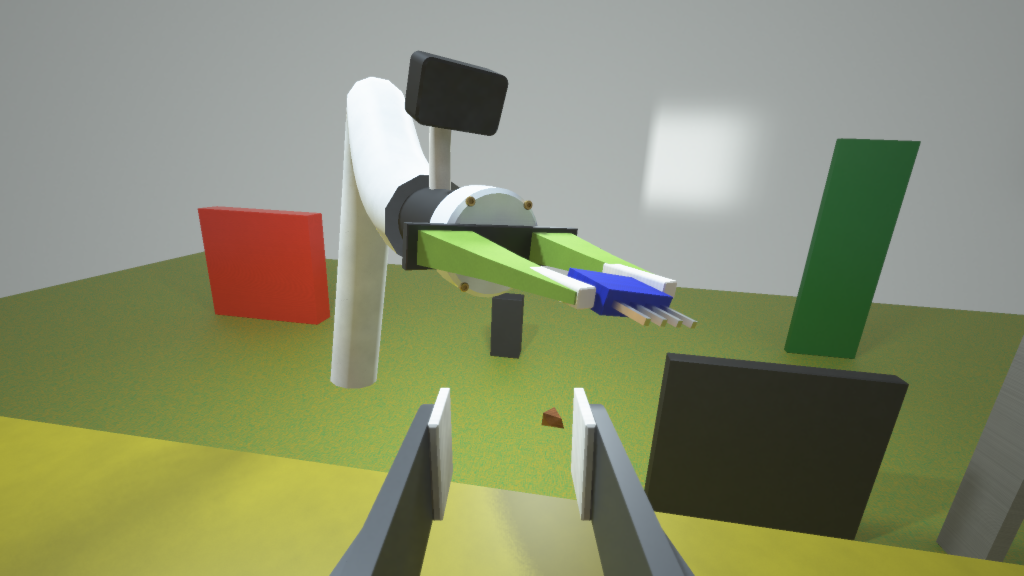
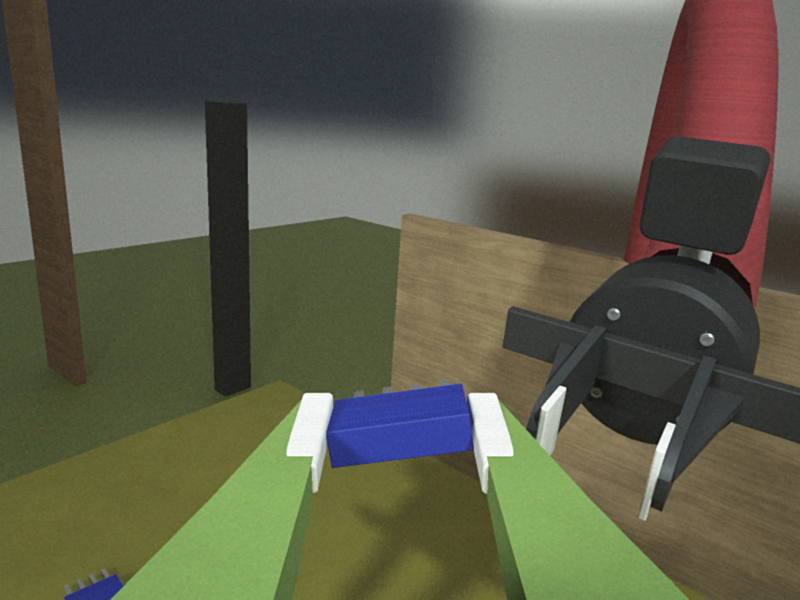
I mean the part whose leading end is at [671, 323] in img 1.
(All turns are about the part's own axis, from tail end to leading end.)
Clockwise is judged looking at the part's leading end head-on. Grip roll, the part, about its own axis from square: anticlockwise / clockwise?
clockwise
